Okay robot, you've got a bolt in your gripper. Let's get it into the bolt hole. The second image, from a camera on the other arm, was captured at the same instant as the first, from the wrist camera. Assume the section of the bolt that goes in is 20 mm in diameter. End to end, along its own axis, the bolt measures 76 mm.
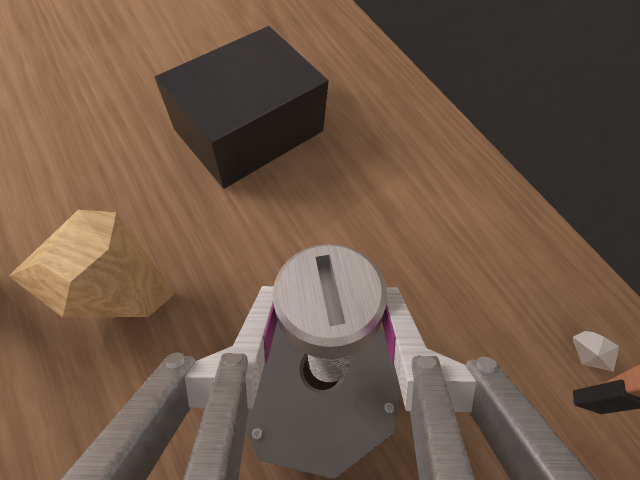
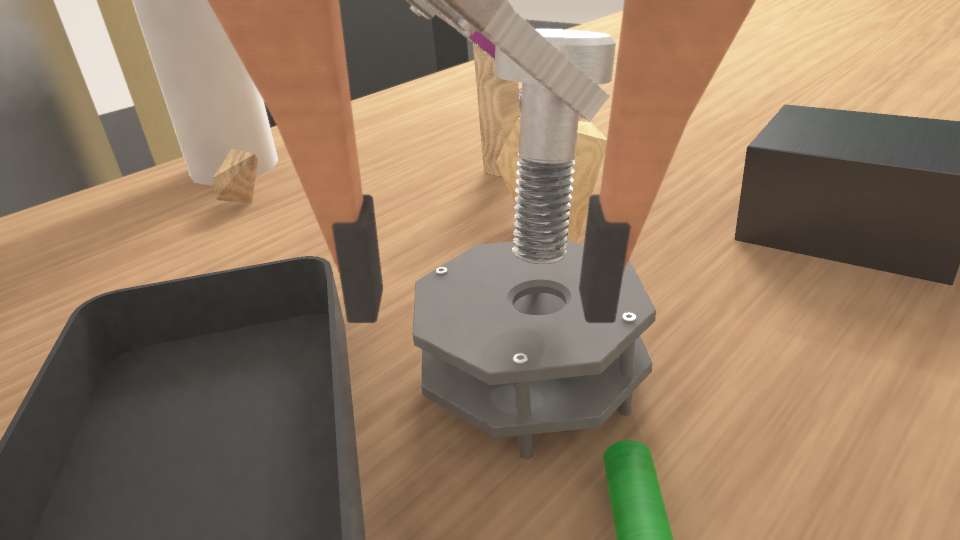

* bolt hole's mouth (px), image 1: [322, 368]
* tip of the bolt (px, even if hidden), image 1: [329, 362]
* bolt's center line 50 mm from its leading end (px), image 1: [329, 320]
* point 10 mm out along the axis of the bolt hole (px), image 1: [324, 365]
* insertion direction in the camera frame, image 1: [-0.07, 0.45, 0.89]
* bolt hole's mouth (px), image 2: [538, 296]
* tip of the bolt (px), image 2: [538, 254]
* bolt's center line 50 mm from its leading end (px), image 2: [549, 115]
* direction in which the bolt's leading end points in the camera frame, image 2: [-0.03, 0.91, 0.41]
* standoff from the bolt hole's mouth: 19.6 mm
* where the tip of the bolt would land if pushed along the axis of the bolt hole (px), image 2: [540, 298]
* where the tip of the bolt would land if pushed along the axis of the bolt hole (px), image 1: [325, 368]
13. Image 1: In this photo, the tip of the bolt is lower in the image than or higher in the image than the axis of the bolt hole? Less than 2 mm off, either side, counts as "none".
none
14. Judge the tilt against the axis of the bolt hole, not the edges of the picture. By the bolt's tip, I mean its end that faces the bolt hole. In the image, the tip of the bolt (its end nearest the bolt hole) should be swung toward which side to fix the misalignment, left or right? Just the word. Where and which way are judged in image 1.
left
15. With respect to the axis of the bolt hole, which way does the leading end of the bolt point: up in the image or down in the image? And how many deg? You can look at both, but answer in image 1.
down, 8 deg
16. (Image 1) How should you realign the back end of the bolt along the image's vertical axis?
Tilt it down
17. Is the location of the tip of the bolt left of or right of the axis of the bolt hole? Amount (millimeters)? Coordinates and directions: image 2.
right, 0.7 mm
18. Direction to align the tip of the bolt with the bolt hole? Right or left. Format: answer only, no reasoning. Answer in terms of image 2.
left
